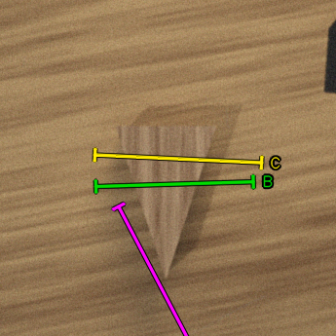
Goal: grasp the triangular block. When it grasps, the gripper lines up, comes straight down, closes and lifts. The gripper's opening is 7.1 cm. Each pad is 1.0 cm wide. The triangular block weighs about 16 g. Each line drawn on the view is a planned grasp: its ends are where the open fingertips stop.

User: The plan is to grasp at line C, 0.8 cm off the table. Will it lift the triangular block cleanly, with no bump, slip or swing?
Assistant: Yes
